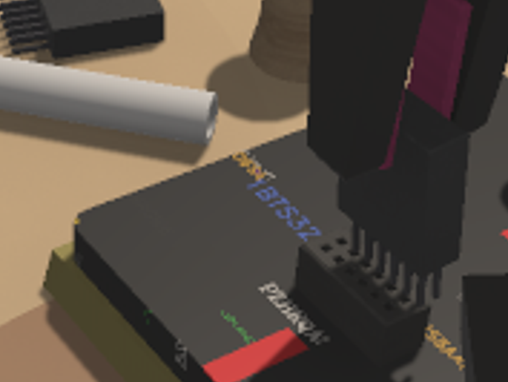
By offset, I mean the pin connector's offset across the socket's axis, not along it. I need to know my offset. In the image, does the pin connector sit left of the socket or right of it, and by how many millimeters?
Right of it, 4 mm
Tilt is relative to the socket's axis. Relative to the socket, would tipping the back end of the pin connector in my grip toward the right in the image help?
Yes
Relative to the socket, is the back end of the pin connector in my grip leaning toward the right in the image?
No
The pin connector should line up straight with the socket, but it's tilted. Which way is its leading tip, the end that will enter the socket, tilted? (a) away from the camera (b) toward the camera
a
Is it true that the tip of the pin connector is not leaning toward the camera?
Yes
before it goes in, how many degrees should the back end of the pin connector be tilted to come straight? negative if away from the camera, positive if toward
-2°
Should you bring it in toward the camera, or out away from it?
Out away from it
